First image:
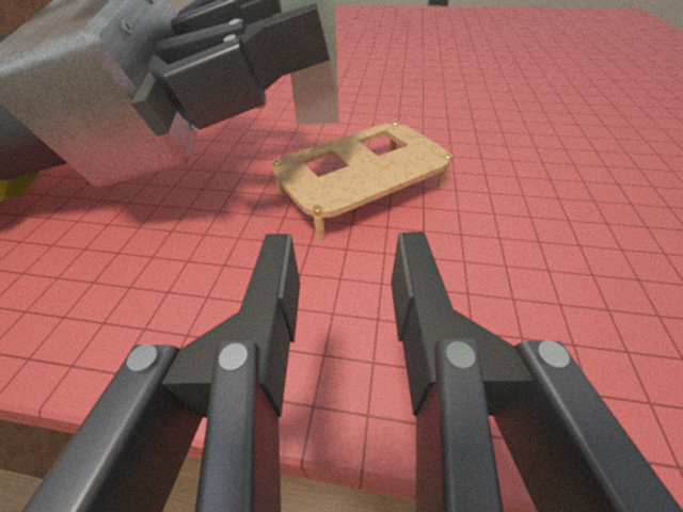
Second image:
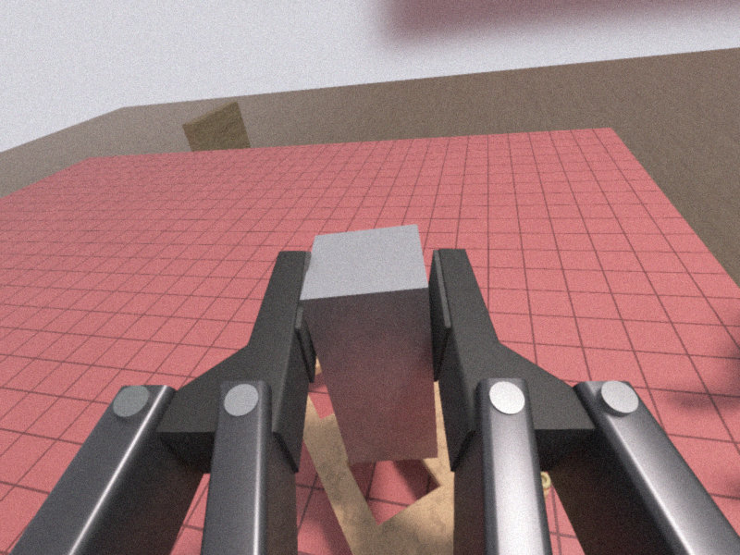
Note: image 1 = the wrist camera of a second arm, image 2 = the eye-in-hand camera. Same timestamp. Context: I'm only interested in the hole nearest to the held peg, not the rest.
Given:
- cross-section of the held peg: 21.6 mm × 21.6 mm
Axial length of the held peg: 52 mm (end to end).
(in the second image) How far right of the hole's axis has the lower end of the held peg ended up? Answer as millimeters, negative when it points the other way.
+2.6
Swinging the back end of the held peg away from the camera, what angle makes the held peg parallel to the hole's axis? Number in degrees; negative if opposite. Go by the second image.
0
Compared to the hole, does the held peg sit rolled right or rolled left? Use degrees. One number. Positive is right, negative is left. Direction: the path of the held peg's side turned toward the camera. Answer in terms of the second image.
-28
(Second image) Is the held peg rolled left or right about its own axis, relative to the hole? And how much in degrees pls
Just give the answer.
Left, 28°
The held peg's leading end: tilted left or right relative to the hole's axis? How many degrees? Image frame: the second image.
0°
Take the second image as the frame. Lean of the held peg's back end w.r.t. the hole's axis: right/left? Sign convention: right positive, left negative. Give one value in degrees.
0
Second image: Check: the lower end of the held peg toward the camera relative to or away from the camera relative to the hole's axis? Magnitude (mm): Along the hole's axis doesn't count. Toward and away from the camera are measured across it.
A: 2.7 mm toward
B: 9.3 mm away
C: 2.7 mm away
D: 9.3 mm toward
A
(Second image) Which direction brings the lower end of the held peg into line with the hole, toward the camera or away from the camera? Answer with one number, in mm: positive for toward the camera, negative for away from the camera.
-2.7
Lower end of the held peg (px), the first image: (317, 114)
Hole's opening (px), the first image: (325, 162)
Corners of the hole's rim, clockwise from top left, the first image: (301, 159), (331, 149), (350, 165), (318, 176)
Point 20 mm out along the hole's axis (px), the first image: (323, 131)
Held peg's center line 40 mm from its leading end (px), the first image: (310, 25)
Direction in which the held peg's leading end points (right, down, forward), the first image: [0.03, 0.68, 0.74]
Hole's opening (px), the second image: (391, 472)
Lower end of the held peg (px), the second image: (391, 421)
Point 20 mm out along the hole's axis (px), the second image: (385, 436)
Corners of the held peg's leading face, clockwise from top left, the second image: (353, 390), (428, 385), (438, 457), (349, 463)
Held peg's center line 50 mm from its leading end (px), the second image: (366, 267)
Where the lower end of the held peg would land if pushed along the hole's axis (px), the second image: (401, 479)
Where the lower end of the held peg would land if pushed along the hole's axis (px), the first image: (321, 165)
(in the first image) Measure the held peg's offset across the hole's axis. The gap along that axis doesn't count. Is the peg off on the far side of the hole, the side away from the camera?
No
